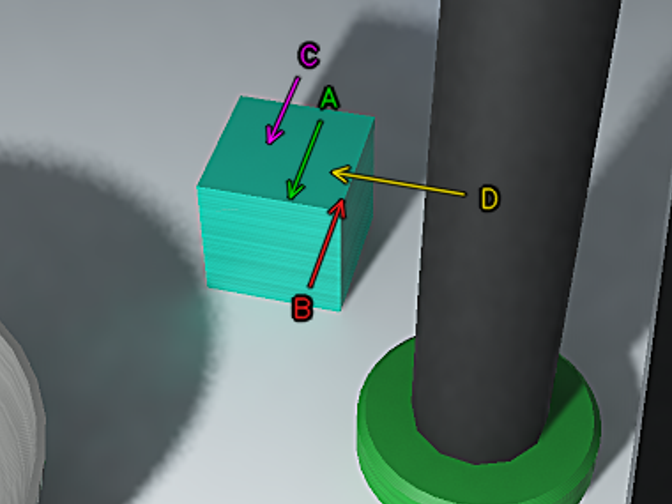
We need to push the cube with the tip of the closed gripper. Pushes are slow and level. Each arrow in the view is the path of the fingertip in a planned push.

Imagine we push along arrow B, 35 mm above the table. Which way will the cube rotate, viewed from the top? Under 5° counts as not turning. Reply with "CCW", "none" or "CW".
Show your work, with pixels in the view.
The push goes from [310, 286] to [341, 201].
In the view, it goes mostly up.
The center of mass is at [290, 203]. Projected to the push's height, it's at [289, 192].
The push's line passes right of the center of mass.
Pushing up, right of the center of mass, turns it counterclockwise.
Answer: CCW
